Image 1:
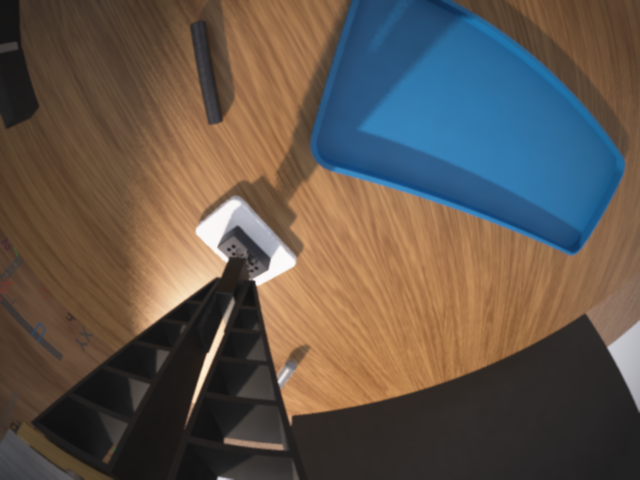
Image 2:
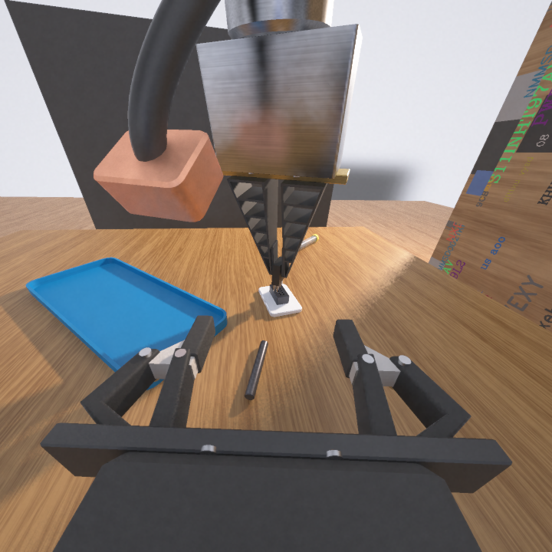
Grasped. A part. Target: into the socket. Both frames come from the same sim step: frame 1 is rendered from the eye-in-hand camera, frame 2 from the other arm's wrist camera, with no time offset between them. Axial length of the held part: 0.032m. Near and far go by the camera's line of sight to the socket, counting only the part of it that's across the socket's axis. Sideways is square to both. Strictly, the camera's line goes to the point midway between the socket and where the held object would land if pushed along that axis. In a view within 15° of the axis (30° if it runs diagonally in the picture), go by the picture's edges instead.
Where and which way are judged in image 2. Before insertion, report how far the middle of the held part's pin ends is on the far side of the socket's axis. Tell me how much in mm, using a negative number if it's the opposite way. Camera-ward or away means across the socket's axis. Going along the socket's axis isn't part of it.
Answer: +0.3
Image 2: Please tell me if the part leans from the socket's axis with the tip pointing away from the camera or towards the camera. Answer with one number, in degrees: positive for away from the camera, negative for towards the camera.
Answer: 0
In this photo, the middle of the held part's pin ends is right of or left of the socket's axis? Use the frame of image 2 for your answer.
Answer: left
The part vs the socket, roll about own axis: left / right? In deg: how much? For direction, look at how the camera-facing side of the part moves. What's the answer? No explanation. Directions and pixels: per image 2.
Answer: left, 38°
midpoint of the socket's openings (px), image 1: (242, 259)
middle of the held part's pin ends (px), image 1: (244, 263)
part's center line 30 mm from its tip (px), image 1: (229, 307)
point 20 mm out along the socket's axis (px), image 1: (233, 286)
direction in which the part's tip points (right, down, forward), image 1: [0.01, -0.58, 0.82]
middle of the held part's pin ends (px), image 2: (277, 287)
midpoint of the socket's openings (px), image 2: (279, 289)
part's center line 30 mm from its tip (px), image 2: (279, 262)
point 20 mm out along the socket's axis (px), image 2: (280, 274)
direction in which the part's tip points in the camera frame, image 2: [-0.05, 0.85, 0.52]
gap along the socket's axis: 3.3 mm
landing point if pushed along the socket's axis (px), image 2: (277, 289)
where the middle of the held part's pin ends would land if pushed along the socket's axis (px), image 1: (245, 259)
